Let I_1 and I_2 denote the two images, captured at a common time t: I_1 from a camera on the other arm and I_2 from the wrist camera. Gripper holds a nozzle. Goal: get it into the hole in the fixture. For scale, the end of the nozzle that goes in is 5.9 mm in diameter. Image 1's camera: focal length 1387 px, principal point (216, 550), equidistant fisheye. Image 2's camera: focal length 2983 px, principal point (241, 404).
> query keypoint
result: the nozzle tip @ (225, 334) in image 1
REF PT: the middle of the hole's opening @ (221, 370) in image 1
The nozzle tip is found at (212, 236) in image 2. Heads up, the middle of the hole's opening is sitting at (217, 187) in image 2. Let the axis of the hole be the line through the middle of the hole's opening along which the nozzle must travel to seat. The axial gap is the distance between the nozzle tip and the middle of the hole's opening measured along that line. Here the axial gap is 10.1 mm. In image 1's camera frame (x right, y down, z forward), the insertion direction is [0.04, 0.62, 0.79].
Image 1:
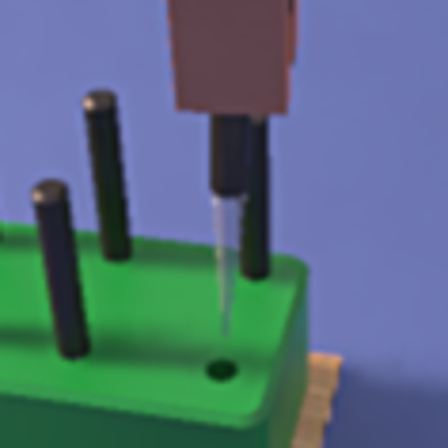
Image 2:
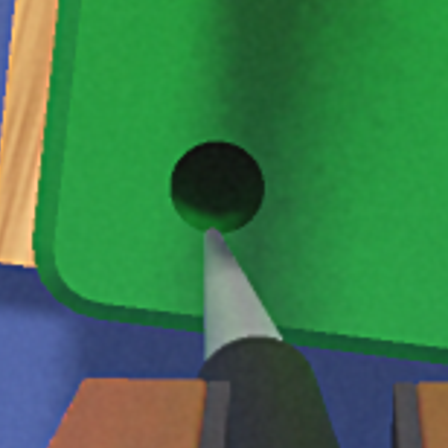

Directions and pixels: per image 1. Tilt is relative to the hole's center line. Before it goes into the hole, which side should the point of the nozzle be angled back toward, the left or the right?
It should be angled back toward the right.
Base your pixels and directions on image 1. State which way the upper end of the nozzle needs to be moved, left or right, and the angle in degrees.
Left, 3 degrees
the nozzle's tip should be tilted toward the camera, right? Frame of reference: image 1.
no
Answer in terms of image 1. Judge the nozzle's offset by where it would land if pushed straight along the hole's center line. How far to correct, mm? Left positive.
1.2 mm
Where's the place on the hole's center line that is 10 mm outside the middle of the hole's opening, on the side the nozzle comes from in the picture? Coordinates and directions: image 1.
(219, 335)
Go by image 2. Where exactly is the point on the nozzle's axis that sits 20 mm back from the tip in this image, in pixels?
(236, 322)
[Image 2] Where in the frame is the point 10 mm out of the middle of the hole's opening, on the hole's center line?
(212, 219)
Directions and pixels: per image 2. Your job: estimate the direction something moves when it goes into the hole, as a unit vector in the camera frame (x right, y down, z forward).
[0.03, -0.29, 0.96]
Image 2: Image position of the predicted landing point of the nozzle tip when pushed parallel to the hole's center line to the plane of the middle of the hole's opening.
(217, 203)
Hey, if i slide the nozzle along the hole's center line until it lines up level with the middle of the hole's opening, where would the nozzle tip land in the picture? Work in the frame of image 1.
(227, 370)
